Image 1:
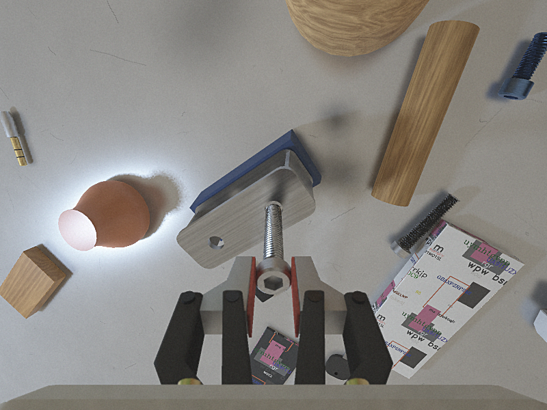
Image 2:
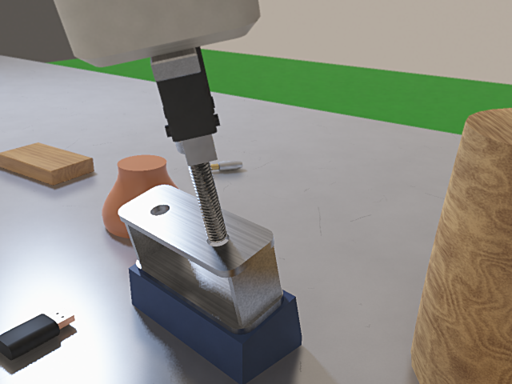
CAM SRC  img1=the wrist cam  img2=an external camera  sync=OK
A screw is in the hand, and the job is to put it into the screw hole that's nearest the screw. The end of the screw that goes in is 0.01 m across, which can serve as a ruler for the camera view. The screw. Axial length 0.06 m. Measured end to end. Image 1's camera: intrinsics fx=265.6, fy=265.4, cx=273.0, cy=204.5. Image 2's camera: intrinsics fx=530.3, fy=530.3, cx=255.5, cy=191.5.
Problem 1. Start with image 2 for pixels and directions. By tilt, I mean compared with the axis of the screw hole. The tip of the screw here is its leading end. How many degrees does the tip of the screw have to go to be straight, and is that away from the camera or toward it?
5°, toward the camera
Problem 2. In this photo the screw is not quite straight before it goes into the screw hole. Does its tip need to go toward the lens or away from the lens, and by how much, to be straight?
Toward the lens, 5°
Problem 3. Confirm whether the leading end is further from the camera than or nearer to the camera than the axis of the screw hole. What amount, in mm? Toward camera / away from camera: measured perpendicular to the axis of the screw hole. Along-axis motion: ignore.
0 mm
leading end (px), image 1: (273, 210)
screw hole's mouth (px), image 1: (273, 209)
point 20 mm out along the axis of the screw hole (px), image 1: (270, 226)
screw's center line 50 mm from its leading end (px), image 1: (273, 265)
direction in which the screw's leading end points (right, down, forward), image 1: [0.00, -0.49, 0.87]
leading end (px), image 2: (217, 236)
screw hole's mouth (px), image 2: (218, 239)
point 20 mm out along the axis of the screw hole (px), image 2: (210, 205)
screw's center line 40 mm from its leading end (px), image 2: (200, 170)
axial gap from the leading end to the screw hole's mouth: 2 mm
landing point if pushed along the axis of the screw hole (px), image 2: (218, 239)
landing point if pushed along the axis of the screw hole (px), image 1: (273, 208)
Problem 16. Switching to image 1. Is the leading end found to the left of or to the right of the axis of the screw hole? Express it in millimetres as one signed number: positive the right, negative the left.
0
